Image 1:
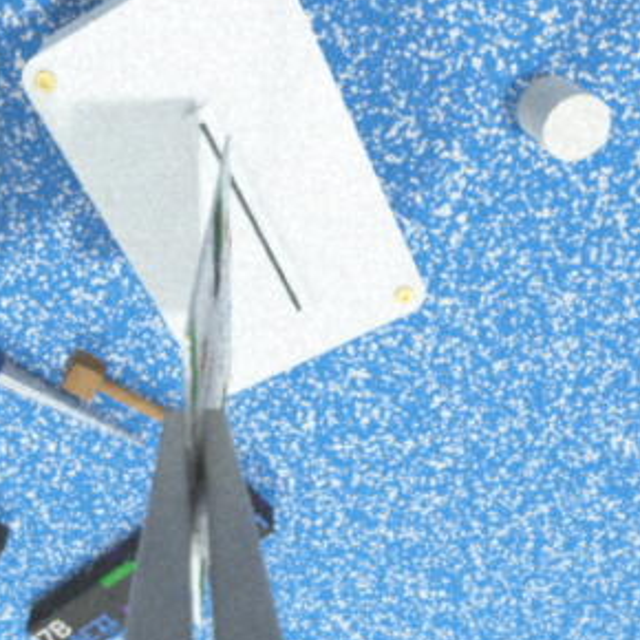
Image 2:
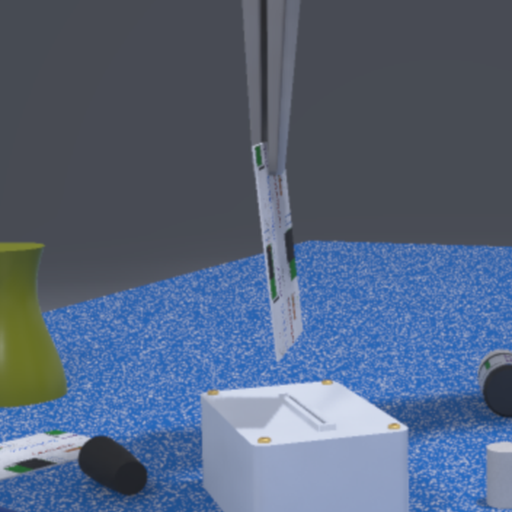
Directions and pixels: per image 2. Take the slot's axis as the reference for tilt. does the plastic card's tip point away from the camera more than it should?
yes
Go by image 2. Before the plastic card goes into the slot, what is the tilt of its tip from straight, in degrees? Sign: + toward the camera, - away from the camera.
-2.0°
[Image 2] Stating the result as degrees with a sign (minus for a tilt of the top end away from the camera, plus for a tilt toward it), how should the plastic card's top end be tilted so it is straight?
-2.0°
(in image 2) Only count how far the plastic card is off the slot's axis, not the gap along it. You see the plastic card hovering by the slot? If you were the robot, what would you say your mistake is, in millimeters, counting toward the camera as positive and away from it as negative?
-2.7 mm
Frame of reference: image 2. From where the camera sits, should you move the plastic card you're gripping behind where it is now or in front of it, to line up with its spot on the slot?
In front
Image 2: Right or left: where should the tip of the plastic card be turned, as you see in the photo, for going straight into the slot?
left
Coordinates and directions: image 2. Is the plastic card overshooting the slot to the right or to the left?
left
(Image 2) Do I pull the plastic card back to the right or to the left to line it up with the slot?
right
